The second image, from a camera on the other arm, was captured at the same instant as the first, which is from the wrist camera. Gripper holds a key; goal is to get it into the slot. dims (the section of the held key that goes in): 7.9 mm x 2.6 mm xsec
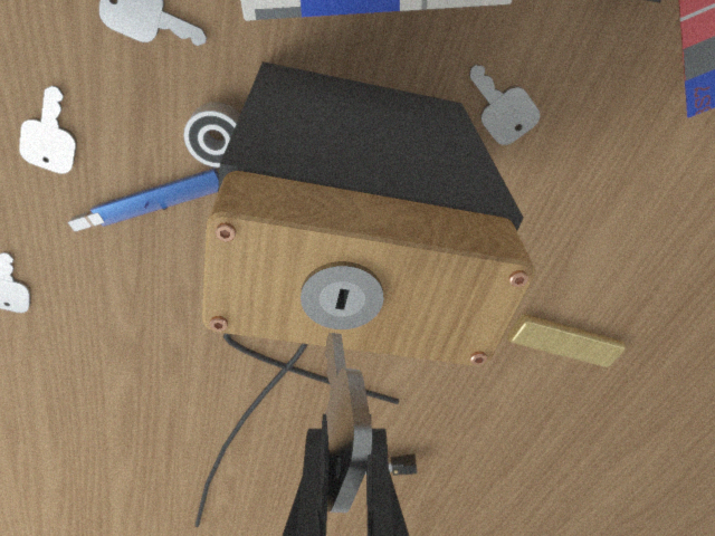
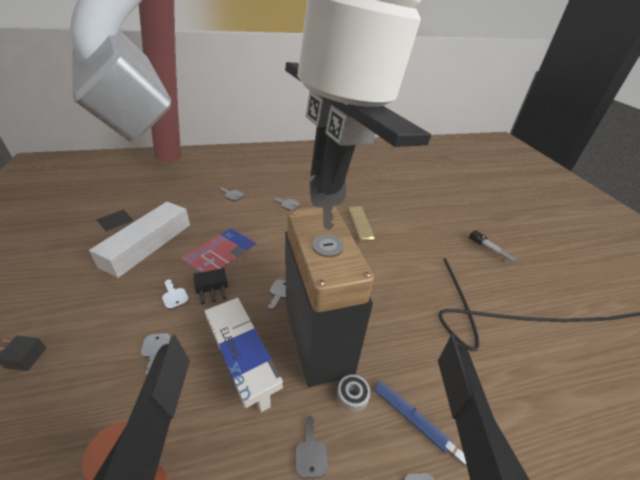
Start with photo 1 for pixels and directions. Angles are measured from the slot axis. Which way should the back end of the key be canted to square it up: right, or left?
It should be canted left.
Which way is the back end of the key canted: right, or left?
It's canted right.
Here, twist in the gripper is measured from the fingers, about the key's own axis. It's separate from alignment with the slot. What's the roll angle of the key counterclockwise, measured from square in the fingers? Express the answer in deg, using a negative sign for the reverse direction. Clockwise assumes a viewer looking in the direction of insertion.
-15
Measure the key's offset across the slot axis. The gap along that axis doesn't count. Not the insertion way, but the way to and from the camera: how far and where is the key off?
2.5 mm too close to the camera
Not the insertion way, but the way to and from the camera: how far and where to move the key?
2.5 mm farther from the camera
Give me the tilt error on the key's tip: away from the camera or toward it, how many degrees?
Away from the camera, 3°
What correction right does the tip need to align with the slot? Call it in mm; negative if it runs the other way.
2.8
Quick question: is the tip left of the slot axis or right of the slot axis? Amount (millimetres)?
Left, 2.8 mm
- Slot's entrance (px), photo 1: (342, 299)
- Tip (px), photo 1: (332, 337)
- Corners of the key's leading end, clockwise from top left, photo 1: (328, 333), (337, 334), (335, 340), (326, 339)
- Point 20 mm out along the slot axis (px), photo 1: (342, 347)
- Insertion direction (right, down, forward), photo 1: [-0.03, -0.60, 0.80]
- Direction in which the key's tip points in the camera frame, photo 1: [-0.11, -0.55, 0.83]
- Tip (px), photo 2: (328, 228)
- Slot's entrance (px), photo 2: (328, 244)
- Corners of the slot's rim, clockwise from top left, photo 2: (322, 244), (332, 242), (333, 245), (323, 246)
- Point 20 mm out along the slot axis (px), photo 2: (330, 224)
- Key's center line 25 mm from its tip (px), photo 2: (328, 199)
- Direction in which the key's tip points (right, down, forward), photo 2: [0.04, 0.80, 0.60]
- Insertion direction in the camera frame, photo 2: [-0.06, 0.77, 0.64]
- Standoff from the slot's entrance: 18.6 mm
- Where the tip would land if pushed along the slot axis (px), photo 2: (327, 247)
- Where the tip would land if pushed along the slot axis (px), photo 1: (332, 293)
